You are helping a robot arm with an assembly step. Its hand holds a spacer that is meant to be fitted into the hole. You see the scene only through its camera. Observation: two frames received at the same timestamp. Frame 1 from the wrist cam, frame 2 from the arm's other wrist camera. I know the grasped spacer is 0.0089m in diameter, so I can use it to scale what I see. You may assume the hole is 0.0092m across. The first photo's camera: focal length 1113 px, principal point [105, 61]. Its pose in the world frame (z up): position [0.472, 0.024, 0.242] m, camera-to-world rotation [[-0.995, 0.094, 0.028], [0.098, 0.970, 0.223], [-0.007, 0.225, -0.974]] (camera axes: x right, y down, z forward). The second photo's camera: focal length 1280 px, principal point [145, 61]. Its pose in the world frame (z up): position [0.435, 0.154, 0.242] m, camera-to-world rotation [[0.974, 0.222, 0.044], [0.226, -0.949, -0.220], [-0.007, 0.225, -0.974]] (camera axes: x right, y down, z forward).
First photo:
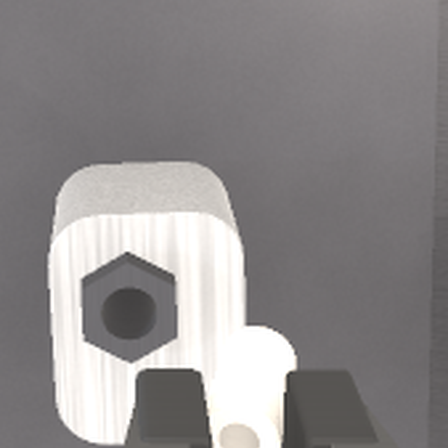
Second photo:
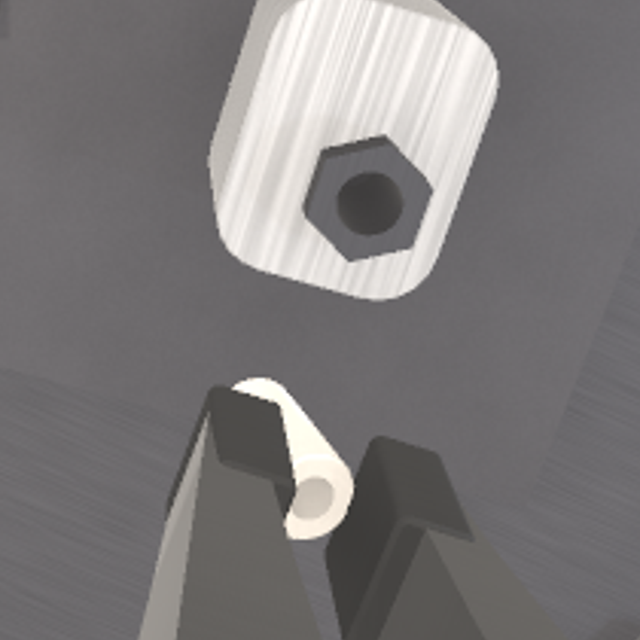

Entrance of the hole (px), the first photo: [129, 313]
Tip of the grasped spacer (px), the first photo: [259, 358]
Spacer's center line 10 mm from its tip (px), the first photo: [247, 407]
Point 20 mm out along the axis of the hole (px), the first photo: [131, 375]
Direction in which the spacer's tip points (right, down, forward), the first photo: [0.26, -0.30, 0.92]
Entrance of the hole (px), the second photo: [369, 203]
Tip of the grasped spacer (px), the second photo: [253, 417]
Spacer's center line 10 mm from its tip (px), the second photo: [287, 465]
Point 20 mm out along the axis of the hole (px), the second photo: [396, 258]
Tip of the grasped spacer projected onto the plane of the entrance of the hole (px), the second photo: [230, 265]
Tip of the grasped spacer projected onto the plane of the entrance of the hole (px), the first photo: [224, 229]
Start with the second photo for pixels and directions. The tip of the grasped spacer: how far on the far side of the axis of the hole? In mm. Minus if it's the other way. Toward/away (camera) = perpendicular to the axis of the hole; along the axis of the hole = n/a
3
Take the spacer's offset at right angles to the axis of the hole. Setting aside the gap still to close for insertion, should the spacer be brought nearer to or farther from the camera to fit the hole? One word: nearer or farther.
nearer
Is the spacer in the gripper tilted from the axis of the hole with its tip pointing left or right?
Left
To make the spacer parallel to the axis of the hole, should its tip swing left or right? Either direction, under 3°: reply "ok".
Right
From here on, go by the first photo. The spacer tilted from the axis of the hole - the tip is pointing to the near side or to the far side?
Near side
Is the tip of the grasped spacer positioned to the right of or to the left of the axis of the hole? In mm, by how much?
Right, 17 mm
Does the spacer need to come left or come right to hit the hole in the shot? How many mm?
Left, 17 mm
